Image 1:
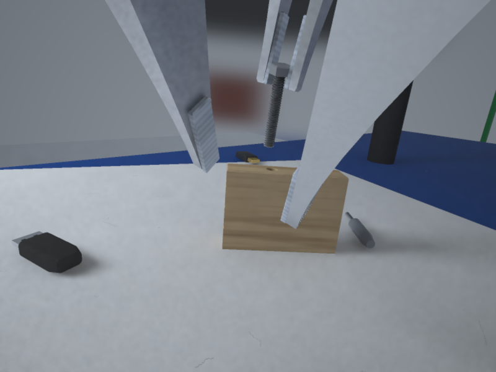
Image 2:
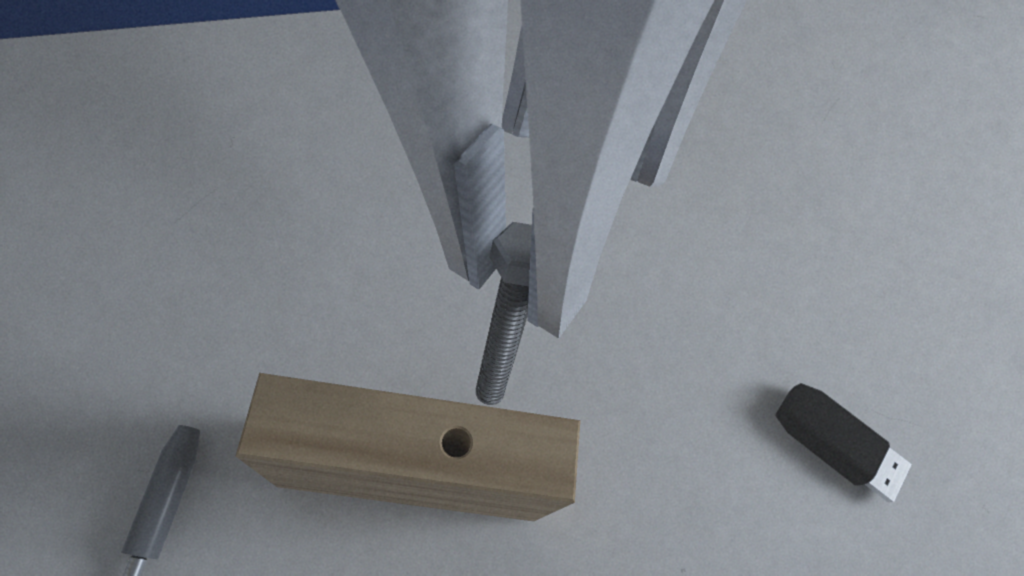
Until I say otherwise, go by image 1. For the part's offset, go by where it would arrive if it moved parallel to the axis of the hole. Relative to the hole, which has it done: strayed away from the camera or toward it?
toward
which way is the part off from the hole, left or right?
left
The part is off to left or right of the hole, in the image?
Left
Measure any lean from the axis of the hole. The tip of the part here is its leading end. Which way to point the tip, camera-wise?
Toward the camera.
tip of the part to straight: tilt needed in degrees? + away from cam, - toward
-16°
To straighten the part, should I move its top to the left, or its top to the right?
Top to the left
